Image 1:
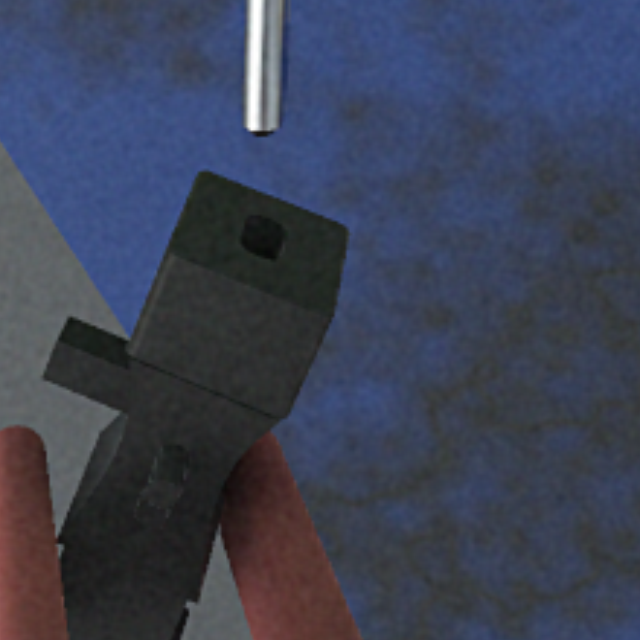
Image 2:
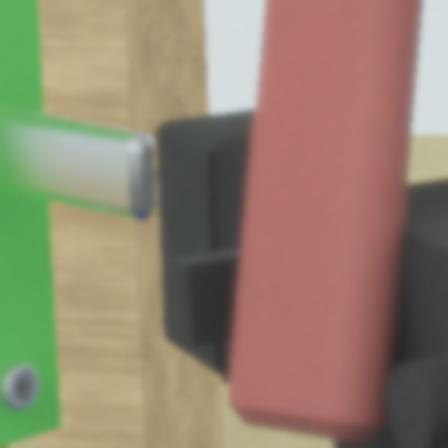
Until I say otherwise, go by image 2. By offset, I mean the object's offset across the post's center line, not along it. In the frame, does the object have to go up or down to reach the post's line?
It has to go up in the frame.
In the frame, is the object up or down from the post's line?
It's down from the line in the frame.
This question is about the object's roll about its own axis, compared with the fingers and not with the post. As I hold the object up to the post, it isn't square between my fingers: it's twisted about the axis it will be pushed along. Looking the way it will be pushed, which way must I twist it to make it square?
Clockwise
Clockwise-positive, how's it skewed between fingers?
-16.4°
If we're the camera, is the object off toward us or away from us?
away from us
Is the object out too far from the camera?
Yes
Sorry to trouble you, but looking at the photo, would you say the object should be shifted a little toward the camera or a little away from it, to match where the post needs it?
toward
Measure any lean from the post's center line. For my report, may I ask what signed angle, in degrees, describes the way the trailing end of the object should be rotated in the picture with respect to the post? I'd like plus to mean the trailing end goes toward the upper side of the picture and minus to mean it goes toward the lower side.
+7.5°
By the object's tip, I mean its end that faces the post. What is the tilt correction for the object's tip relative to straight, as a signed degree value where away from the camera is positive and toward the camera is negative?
-17.8°
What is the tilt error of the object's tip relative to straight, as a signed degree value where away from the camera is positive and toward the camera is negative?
+17.8°
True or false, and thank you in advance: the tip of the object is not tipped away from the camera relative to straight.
False
